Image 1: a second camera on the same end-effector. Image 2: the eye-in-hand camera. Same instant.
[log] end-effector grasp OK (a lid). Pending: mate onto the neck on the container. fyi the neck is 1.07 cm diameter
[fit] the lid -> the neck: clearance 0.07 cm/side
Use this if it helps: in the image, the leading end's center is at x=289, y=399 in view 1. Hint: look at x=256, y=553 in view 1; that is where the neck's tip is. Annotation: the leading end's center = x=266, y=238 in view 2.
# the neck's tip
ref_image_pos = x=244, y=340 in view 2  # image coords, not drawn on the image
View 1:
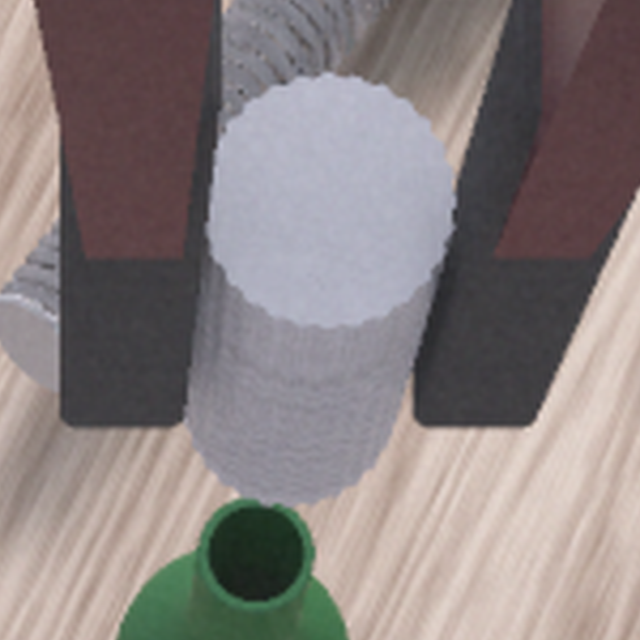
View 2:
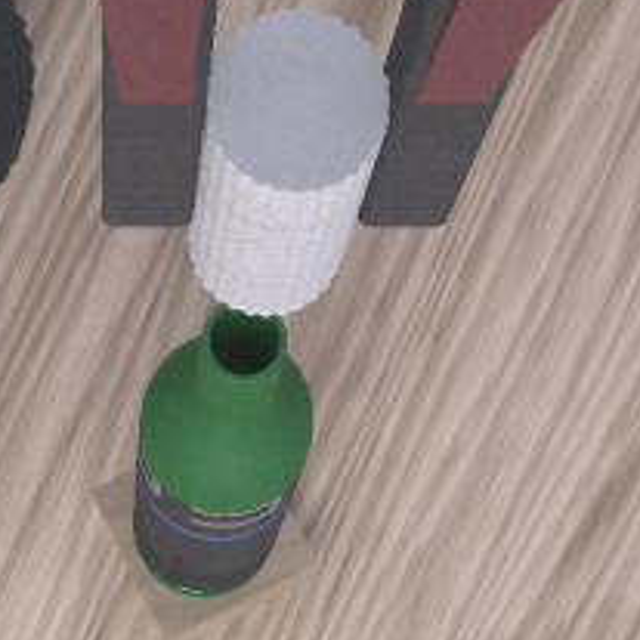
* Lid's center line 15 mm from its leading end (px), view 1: x=308, y=303
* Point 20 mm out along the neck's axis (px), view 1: x=276, y=457
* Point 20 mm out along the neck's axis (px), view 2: x=259, y=273
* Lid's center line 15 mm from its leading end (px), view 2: x=281, y=171
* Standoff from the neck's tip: 30 mm
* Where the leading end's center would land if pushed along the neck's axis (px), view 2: x=243, y=343
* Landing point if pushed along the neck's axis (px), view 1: x=258, y=550
